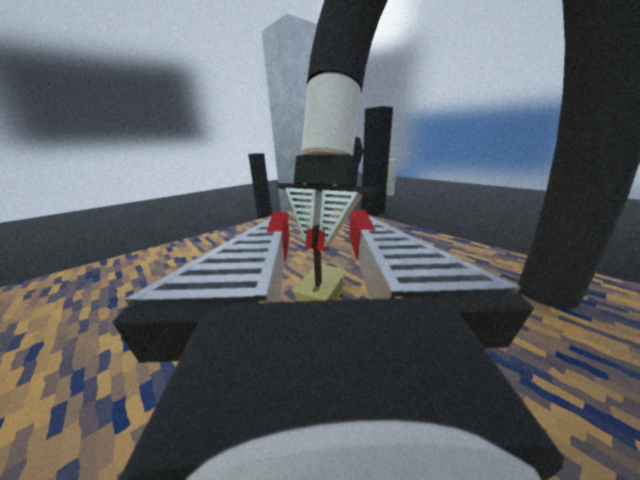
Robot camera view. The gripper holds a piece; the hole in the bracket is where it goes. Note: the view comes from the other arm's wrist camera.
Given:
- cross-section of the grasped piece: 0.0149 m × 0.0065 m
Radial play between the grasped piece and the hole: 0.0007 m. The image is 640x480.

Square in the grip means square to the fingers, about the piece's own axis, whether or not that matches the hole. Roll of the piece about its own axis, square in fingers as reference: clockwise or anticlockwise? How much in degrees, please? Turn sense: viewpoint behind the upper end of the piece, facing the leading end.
Hard to tell from this view: probably between 6 degrees clockwise and 26 degrees anticlockwise. I'd look again from closer, or from another side.
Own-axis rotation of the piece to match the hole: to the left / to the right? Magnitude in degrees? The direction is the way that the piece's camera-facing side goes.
Can't tell exactly from this view: probably between 16 degrees left and 16 degrees right. A closer look or another angle would help.
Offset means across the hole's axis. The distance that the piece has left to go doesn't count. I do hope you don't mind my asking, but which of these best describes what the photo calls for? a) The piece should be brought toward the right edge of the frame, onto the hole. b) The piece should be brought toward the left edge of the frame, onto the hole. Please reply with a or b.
b
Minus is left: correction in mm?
-3 mm
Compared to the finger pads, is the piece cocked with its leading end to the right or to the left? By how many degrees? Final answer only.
0 degrees
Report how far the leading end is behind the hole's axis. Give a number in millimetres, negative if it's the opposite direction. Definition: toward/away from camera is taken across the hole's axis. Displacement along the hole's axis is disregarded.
0
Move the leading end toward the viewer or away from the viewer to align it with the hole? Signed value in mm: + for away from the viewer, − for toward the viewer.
0
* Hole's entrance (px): (316, 288)
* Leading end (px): (318, 283)
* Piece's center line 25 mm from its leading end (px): (317, 265)
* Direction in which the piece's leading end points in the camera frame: [0.04, 0.91, 0.40]
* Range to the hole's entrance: 28.1 cm
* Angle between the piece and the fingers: 20 degrees
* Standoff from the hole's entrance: 7 mm
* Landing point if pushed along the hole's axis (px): (318, 288)
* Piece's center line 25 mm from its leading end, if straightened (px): (317, 265)
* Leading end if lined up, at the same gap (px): (316, 283)
